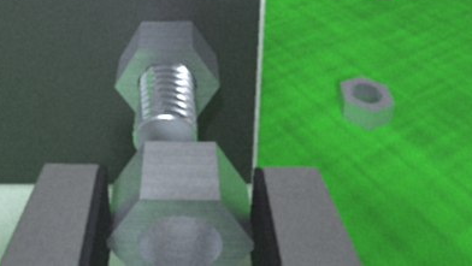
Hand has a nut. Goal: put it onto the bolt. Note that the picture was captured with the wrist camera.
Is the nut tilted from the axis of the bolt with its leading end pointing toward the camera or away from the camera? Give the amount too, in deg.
Toward, 1°

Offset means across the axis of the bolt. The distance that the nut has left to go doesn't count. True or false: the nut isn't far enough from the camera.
False

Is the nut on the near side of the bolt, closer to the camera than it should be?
No

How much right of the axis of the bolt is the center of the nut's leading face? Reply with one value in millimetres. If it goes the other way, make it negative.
3

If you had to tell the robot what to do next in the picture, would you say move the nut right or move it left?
I'd say move it left.

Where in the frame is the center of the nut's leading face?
(179, 183)

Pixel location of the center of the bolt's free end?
(165, 141)

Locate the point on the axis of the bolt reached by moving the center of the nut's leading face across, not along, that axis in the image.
(163, 177)

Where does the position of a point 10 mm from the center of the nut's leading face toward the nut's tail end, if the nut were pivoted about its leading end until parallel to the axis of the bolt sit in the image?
(180, 242)

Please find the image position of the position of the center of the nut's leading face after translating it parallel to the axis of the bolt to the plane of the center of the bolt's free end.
(179, 146)
